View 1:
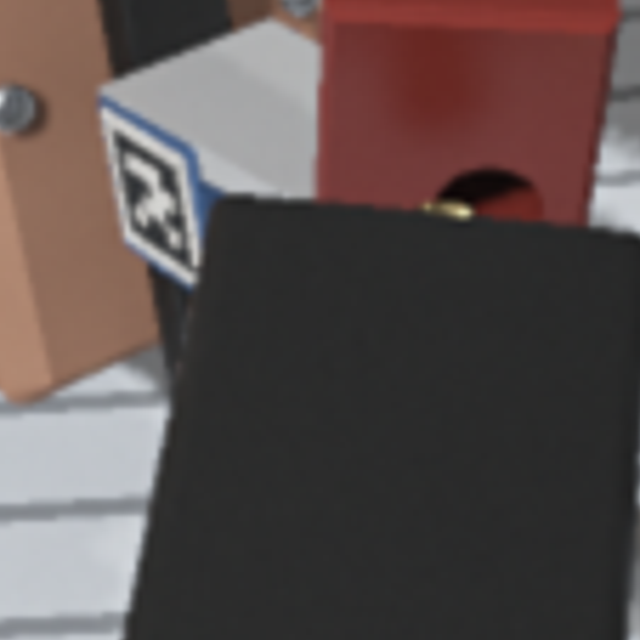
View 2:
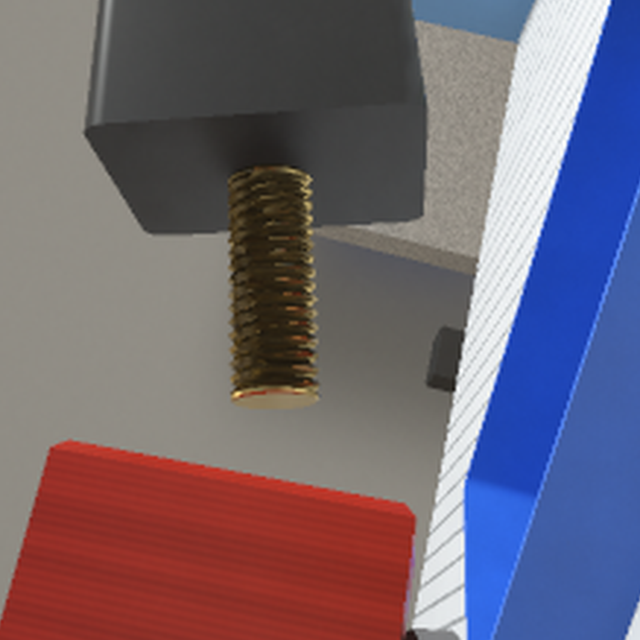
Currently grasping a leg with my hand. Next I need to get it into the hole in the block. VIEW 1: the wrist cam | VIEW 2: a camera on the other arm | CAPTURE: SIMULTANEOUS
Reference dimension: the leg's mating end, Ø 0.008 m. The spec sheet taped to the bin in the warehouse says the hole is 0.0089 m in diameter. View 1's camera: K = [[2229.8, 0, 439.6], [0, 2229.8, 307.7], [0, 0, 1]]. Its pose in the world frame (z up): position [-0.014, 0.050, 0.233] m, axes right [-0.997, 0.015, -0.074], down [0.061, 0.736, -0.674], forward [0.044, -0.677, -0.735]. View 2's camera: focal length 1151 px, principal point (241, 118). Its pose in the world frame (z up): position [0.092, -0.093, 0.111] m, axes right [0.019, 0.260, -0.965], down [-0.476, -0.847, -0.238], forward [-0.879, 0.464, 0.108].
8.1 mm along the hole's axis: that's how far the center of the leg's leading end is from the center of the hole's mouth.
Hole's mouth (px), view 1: (488, 210)
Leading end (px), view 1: (440, 245)
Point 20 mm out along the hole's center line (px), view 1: (495, 393)
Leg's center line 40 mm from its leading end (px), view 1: (394, 579)
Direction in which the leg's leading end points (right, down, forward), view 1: [0.07, -0.52, 0.85]
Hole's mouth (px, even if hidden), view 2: (301, 515)
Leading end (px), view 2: (275, 401)
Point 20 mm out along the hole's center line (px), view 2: (339, 297)
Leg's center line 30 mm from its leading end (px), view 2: (266, 90)
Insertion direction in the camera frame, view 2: [-0.21, 0.86, -0.47]
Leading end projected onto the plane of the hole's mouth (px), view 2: (256, 497)
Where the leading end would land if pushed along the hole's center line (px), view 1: (439, 174)
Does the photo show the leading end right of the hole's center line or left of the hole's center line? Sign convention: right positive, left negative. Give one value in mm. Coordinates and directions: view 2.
-4.0
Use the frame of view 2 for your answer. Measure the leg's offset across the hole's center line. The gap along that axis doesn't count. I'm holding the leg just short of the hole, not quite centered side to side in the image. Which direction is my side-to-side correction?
Rightward.
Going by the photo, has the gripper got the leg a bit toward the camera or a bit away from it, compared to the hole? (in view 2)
A bit toward the camera, 3.6 mm.
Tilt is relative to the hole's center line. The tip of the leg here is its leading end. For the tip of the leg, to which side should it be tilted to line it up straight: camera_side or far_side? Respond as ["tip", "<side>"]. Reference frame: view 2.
["tip", "camera_side"]
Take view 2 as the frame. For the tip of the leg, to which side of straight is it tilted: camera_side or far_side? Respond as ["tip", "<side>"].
["tip", "far_side"]
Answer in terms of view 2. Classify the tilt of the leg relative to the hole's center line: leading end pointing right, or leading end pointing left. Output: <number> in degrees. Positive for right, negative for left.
+13
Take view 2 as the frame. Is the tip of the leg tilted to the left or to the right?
The tip is tilted to the right.
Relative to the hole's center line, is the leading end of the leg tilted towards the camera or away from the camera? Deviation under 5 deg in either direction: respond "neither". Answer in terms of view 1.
Away
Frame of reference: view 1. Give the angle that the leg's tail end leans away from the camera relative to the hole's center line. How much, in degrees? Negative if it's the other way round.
-13
